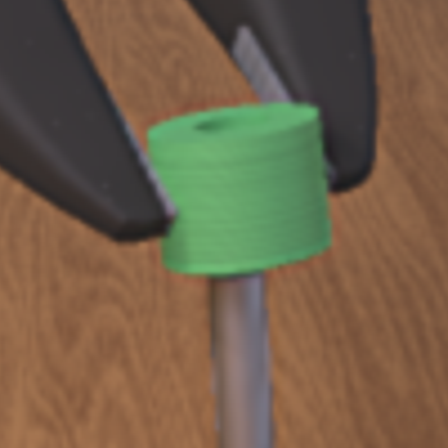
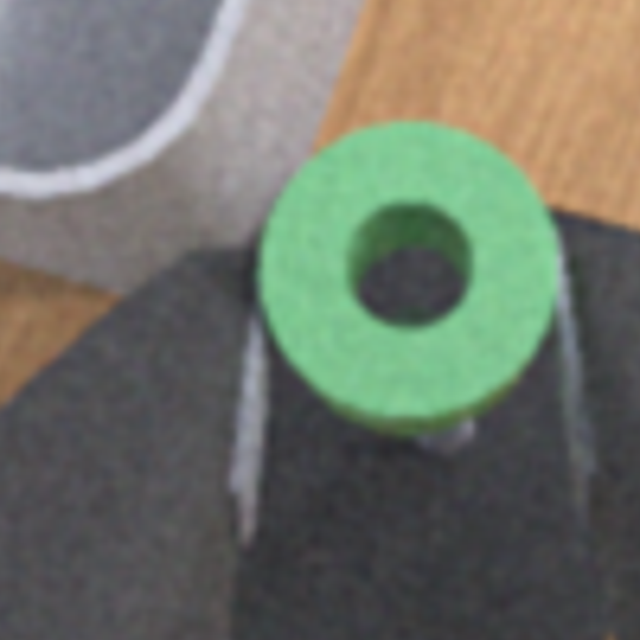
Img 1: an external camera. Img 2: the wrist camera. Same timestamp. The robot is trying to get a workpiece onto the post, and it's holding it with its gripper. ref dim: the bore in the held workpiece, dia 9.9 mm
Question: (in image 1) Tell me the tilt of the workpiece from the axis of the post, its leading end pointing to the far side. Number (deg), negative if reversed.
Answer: 0
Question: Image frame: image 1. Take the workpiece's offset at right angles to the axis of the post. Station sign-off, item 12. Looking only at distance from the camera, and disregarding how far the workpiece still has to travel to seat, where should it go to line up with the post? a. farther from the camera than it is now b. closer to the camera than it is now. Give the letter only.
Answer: a
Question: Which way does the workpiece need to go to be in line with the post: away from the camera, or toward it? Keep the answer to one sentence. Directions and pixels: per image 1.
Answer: It needs to go away from the camera.
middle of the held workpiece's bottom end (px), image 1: (248, 253)
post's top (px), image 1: (236, 272)
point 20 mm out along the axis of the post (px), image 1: (227, 126)
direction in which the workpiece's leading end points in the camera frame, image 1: [0.09, 0.99, 0.13]
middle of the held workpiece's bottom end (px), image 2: (412, 302)
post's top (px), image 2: (416, 349)
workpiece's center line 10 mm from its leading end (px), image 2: (411, 282)
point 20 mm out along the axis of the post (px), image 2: (401, 308)
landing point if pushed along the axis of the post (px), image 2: (414, 308)
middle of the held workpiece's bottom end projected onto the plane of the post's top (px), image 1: (249, 276)
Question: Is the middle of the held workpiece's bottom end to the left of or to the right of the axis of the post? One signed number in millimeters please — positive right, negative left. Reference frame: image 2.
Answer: -0.2
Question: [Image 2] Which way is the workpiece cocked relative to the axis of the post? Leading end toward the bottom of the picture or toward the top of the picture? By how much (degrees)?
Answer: up, 1 deg
